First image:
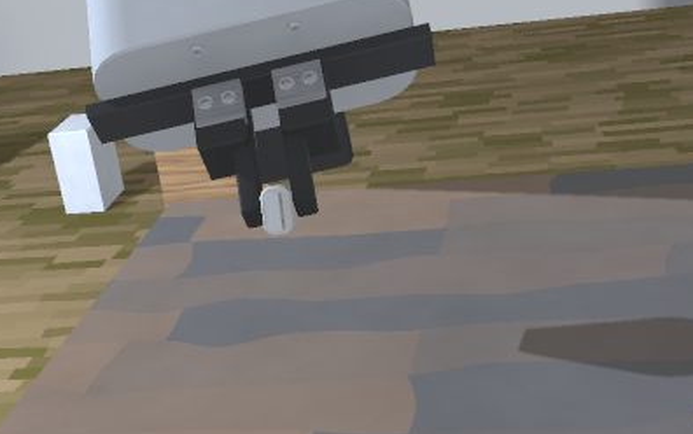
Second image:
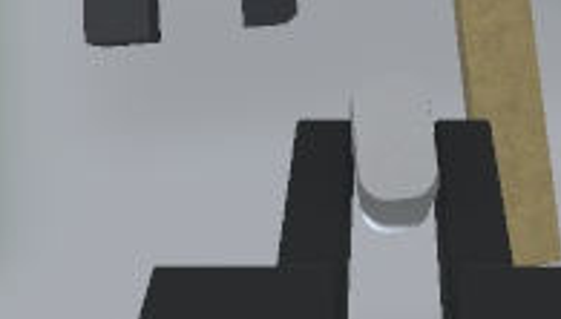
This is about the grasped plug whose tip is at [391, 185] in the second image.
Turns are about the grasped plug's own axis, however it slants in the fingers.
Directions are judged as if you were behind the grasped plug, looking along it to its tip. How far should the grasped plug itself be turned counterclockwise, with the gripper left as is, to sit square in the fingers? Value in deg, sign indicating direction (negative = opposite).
-5.7
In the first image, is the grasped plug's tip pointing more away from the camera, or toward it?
Toward
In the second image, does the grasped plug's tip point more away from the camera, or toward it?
Away
